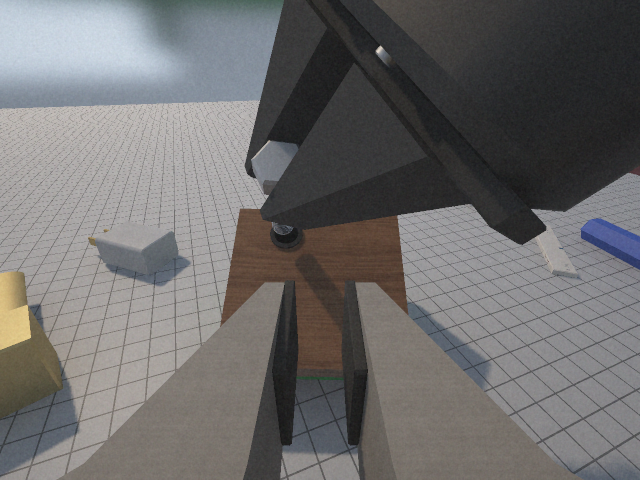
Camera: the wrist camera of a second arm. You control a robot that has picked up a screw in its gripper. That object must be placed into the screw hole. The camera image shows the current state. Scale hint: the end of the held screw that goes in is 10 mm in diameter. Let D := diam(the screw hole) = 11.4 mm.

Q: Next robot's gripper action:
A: Tilt the screw's tail end 3.0° left and 9.7° to the far side, pivoting on its tip. Shift the screw 0.8 mm right. Then push it straight in.
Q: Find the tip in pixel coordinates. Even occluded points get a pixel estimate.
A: (283, 225)
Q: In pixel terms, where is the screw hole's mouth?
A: (286, 233)
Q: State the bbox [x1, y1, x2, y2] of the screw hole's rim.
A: [274, 222, 298, 243]
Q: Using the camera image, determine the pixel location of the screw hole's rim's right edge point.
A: (298, 230)
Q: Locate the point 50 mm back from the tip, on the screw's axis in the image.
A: (280, 164)
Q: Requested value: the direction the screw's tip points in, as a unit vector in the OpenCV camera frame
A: [-0.09, 0.33, 0.94]
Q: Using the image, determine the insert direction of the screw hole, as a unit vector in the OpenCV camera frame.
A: [-0.01, 0.47, 0.88]
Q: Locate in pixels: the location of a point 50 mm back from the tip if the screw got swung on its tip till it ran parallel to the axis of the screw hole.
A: (268, 143)
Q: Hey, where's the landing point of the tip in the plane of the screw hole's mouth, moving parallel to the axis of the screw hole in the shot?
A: (284, 232)
